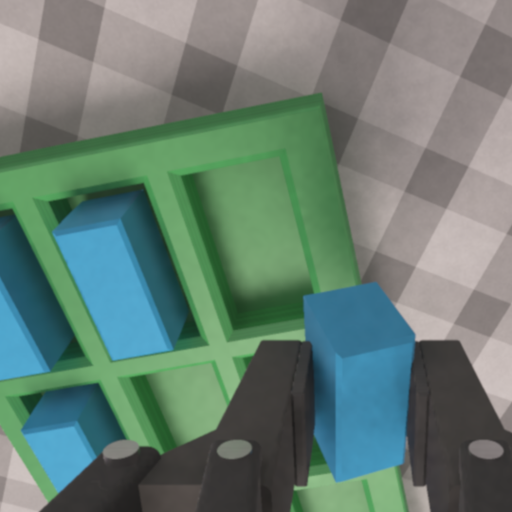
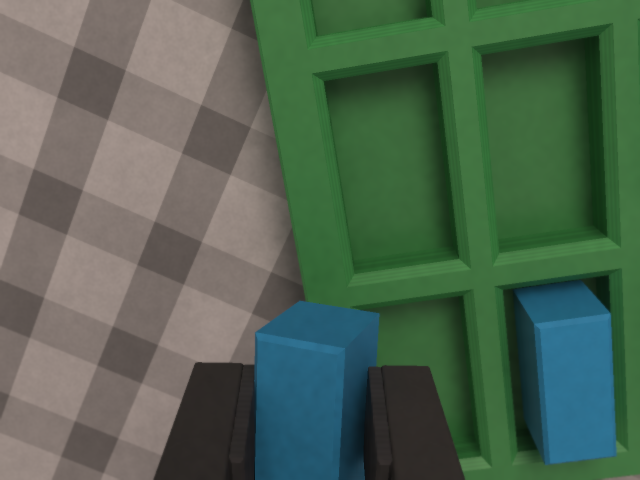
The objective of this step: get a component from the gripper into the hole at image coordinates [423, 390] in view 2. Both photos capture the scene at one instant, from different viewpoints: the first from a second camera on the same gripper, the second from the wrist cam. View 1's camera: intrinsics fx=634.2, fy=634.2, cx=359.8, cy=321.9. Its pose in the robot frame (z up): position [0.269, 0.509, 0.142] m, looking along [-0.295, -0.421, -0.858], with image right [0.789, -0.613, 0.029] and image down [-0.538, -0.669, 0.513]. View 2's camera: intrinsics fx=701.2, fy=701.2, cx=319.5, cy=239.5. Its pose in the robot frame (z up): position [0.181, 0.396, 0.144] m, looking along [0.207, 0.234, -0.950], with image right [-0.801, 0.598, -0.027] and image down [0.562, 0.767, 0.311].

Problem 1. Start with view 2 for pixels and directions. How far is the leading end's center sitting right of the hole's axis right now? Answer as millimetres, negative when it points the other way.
-17.8

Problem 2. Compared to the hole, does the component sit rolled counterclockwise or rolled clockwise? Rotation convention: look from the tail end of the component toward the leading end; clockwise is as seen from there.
clockwise

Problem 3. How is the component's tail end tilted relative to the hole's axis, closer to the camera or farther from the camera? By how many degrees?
closer, 8.6°

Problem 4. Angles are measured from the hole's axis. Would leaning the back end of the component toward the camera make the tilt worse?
Yes

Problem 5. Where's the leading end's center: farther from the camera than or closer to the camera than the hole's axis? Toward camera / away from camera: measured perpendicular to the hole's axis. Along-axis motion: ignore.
closer
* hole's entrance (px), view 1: (253, 253)
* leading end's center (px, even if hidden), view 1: (338, 353)
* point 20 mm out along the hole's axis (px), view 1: (242, 293)
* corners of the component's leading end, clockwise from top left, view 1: (306, 296), (370, 284), (366, 400), (310, 414)
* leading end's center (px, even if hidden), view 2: (336, 392)
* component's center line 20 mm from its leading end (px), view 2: (294, 440)
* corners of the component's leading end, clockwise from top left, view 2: (306, 304), (375, 315), (365, 477), (300, 461)
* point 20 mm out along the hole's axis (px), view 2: (435, 442)
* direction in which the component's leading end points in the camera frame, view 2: [0.36, -0.19, 0.91]
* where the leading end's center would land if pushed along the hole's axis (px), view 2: (336, 336)
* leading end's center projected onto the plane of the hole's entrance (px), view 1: (338, 299)

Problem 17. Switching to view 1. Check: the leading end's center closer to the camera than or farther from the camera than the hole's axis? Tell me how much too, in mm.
farther, 9.4 mm

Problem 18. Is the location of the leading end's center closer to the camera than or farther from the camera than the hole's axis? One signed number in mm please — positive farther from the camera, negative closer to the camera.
+9.4
